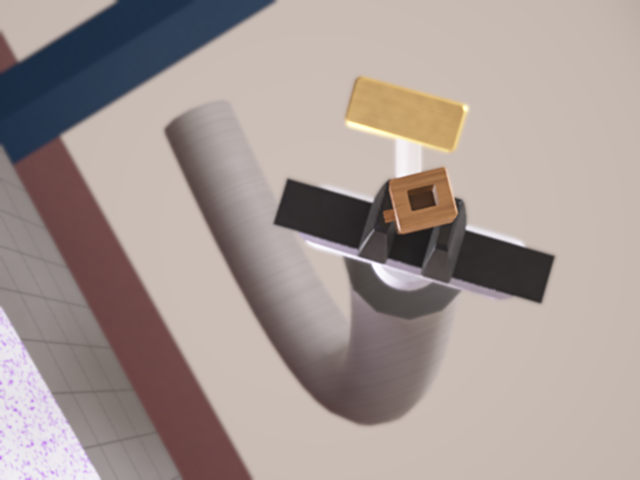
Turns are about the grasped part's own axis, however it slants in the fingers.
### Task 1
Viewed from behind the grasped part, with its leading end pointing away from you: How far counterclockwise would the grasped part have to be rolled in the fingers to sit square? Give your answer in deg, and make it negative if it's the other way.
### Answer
30
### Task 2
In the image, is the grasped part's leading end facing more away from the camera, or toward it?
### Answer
toward
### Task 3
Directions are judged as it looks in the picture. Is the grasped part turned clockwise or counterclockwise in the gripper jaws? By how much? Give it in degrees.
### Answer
counterclockwise, 30 degrees
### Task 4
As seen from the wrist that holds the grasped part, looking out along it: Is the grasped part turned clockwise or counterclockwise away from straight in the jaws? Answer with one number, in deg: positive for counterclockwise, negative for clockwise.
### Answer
-30
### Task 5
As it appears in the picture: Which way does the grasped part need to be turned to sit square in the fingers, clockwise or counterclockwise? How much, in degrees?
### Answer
clockwise, 30 degrees
